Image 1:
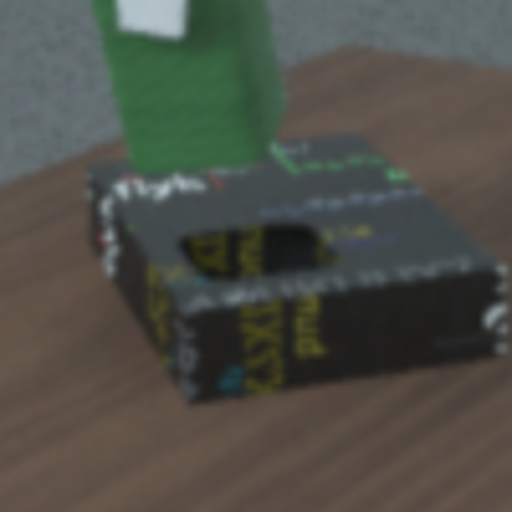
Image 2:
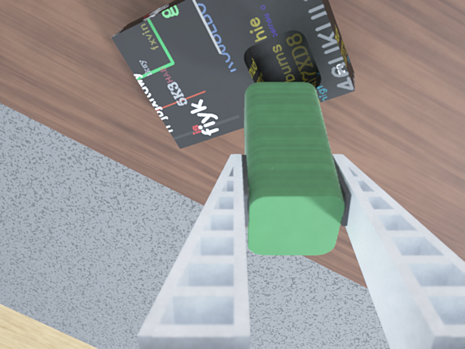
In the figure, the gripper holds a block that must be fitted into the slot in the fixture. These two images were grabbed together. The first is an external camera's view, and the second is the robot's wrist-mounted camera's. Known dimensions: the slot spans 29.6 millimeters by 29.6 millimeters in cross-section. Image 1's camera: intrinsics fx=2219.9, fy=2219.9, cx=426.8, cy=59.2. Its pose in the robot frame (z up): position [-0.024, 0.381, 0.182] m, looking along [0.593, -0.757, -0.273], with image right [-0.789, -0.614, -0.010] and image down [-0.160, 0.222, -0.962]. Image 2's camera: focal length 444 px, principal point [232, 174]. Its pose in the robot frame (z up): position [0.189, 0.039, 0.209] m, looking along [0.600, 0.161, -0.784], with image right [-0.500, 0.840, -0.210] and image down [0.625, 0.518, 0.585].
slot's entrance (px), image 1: [256, 250]
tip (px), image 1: [210, 135]
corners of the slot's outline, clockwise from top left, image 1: [169, 236], [305, 218], [347, 265], [204, 285]
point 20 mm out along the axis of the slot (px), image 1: [253, 158]
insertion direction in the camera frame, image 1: [0.01, 0.96, 0.27]
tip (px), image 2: [279, 112]
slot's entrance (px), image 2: [282, 68]
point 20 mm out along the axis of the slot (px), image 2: [276, 88]
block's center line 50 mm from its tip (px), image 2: [290, 199]
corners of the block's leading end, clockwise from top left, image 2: [245, 82], [318, 82], [309, 139], [243, 139]
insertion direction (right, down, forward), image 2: [0.21, -0.58, 0.78]
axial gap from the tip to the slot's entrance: 25.4 mm
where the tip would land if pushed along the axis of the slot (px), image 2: [286, 86]
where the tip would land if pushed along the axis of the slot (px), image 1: [215, 253]

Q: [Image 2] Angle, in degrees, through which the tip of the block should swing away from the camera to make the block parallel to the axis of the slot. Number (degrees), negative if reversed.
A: 4

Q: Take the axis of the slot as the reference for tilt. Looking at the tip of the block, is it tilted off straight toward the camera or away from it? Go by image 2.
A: Toward

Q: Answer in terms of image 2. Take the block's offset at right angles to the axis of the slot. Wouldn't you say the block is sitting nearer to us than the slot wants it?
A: No

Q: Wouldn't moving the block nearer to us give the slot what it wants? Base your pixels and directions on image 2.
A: Yes

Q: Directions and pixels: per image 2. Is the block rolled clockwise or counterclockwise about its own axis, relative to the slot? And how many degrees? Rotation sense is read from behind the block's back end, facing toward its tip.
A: clockwise, 27 deg

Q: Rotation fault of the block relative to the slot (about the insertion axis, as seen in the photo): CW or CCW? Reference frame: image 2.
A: CW

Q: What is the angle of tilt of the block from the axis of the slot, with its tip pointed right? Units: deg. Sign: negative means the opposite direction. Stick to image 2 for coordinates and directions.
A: -13

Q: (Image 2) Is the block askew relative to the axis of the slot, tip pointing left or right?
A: left
